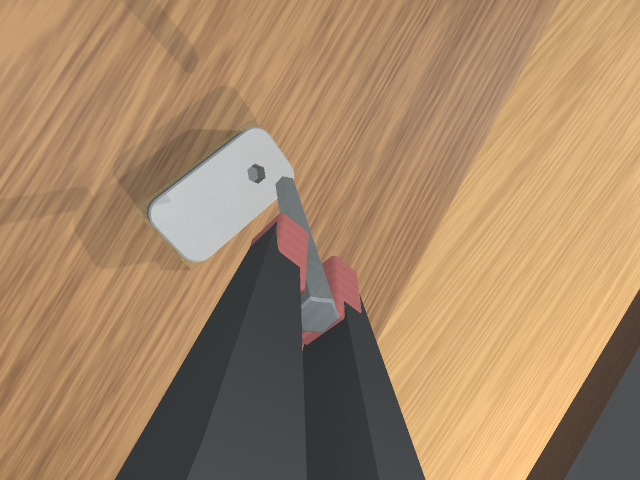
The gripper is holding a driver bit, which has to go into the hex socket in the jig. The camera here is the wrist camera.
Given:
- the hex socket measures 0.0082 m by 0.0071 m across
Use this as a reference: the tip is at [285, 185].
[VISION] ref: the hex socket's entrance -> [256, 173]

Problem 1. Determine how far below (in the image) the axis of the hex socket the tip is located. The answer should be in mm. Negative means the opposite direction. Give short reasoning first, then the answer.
Tip at [285, 185], hex socket at [256, 173]
Gap along the axis ≈ 18.4 mm
Pushed straight in, it lands at [268, 186]
Its miss has a component of 13.3 px toward the bottom of the picture
Scale that way ≈ 2.5 px/mm
Offset = 13.3 / 2.5 = 5.3 mm
Final answer: 5.3
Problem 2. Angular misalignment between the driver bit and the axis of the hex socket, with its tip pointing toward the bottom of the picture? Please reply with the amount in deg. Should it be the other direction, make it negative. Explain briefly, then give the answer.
Tip at [285, 185]
50 mm back along its center line: [299, 240]
If it were straight, that would be at [365, 184]
The difference has a component of 50.3 px toward the bottom of the picture
At about 4.09 px/mm, that's 50.3 / 4.09 = 12.3 mm
Its back end leans asin(12.3 / 50) = 14° that way, so its tip points toward the top of the picture
Final answer: -14
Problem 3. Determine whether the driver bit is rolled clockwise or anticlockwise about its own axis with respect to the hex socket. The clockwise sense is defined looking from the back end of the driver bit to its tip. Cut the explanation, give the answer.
Anticlockwise
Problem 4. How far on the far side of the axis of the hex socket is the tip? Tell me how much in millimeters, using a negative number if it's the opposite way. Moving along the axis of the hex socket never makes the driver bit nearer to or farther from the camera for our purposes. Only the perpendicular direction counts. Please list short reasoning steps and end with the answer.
Tip at [285, 185], hex socket at [256, 173]
Gap along the axis ≈ 18.4 mm
Pushed straight in, it lands at [268, 186]
Its miss has a component of 10.6 px further from the camera
Scale that way ≈ 2.34 px/mm
Offset = 10.6 / 2.34 = 4.5 mm
Final answer: 4.5
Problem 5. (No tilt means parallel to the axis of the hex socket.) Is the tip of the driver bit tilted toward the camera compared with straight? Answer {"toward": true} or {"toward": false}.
{"toward": false}
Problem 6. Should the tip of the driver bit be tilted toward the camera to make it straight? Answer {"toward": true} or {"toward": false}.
{"toward": true}
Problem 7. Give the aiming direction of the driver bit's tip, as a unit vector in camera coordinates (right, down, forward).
[-0.15, -0.40, 0.90]
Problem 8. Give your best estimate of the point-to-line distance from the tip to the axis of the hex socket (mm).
7.0 mm
